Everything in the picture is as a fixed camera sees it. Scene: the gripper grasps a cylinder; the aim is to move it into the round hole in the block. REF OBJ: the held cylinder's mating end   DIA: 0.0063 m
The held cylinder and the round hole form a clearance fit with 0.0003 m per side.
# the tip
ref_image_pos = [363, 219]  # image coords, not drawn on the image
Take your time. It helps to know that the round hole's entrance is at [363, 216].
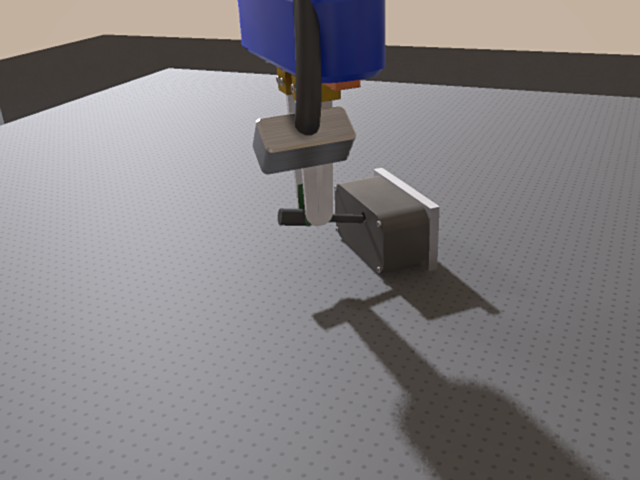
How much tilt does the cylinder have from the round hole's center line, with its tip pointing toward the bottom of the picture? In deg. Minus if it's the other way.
12.7
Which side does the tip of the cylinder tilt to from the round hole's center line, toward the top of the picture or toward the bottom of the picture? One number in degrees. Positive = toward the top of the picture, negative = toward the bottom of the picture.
-12.7
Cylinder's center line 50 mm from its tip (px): [300, 217]
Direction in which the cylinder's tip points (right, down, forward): [0.95, 0.02, 0.32]
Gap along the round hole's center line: 0.6 mm
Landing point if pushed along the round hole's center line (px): [363, 219]
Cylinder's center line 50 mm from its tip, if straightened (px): [301, 232]
